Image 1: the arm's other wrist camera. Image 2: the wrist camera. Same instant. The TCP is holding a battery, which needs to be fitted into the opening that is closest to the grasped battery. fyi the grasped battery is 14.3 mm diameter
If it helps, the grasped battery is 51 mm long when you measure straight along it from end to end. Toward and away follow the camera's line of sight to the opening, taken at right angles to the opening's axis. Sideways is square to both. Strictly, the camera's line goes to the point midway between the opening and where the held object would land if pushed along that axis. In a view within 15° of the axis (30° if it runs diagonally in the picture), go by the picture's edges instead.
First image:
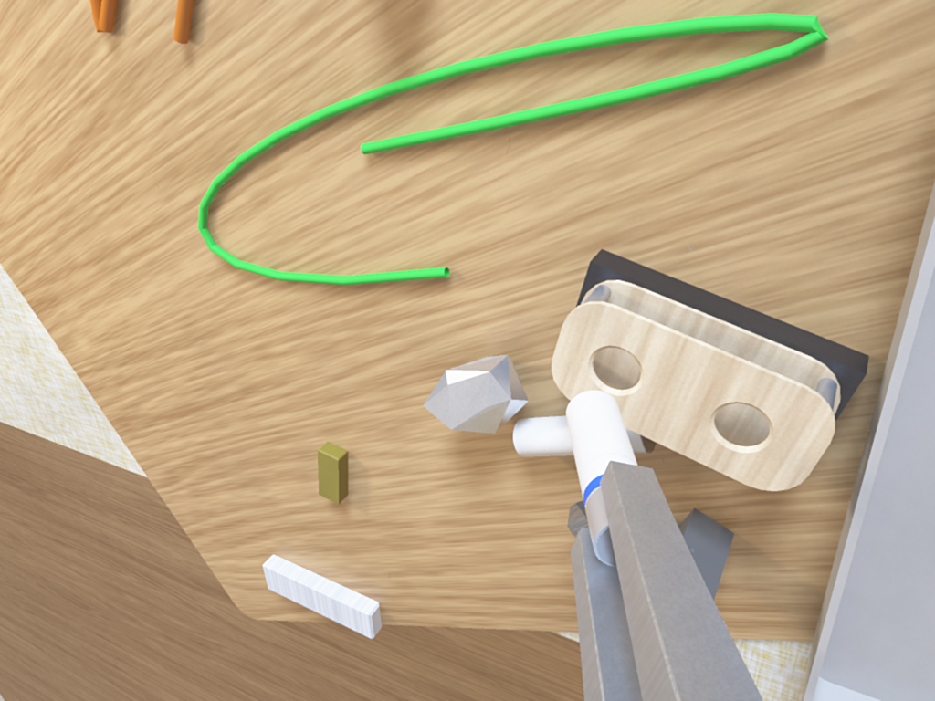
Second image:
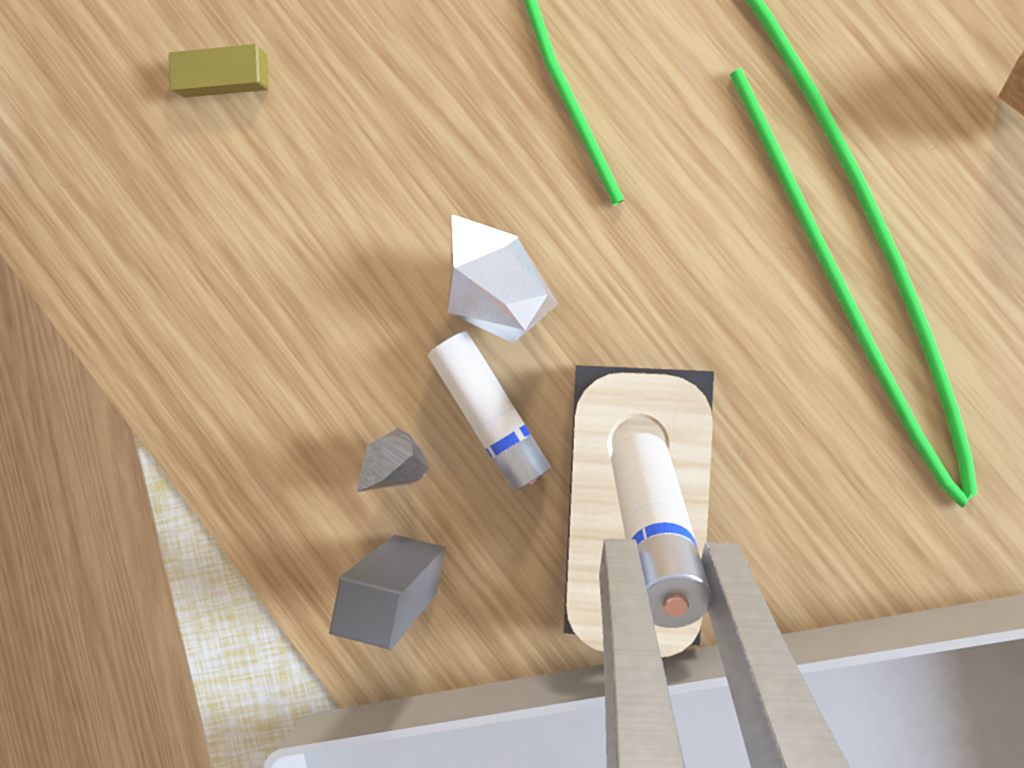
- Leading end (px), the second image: (639, 456)
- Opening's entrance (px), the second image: (638, 443)
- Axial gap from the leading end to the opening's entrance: 21.8 mm
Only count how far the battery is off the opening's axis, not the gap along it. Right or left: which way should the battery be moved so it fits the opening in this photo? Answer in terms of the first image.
left
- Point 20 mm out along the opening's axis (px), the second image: (639, 452)
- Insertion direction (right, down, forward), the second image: [0.14, -0.03, 0.99]
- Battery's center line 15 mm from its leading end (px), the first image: (600, 445)
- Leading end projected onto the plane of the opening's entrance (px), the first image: (617, 372)
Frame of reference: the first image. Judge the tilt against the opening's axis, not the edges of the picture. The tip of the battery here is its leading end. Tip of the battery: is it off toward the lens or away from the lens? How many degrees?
Away from the lens, 14°
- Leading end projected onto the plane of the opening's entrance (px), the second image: (637, 446)
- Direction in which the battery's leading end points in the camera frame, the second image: [0.00, -0.49, 0.87]
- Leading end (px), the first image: (592, 411)
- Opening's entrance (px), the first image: (615, 371)
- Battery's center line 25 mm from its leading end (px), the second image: (655, 520)
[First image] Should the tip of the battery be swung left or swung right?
It should be swung right.
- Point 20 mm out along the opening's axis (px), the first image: (591, 406)
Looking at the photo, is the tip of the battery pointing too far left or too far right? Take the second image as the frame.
It's pointing too far left.
